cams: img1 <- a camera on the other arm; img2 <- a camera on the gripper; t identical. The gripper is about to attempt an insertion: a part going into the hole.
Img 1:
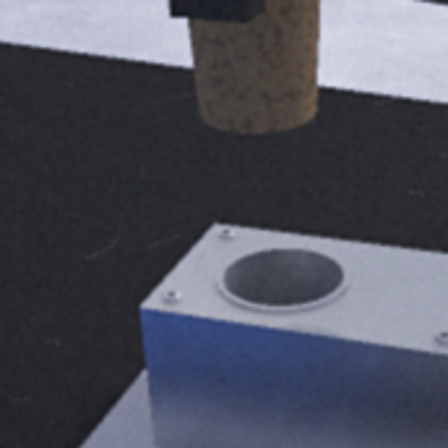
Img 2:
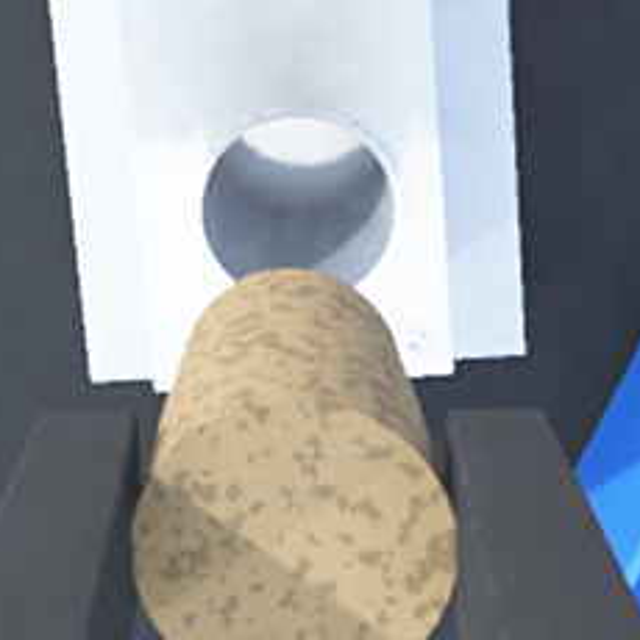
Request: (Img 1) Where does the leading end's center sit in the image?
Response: [258, 111]

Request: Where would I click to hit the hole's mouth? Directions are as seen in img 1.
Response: [283, 276]

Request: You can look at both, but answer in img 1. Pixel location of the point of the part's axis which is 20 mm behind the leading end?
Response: [254, 22]

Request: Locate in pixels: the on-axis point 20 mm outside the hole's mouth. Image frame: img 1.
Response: [280, 198]

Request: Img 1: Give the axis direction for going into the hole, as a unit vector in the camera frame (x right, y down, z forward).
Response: [0.02, 0.87, 0.48]

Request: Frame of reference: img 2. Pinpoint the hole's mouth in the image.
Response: [297, 212]

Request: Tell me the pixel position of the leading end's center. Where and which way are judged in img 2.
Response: [291, 372]

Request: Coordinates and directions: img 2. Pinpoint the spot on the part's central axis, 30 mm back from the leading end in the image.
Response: [293, 519]

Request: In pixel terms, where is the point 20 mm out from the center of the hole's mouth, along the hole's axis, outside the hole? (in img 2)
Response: [299, 265]

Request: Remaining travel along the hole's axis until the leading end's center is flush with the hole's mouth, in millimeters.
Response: 39.6 mm

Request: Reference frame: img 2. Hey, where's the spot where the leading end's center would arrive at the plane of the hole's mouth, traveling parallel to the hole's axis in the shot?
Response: [289, 246]

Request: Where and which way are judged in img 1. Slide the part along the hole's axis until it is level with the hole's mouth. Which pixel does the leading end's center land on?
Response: [265, 270]

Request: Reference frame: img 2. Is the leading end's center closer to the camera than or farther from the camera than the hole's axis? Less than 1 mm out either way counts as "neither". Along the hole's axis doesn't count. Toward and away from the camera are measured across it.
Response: Farther

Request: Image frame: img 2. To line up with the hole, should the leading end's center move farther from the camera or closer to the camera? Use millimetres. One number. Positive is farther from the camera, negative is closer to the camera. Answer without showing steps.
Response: -5.1
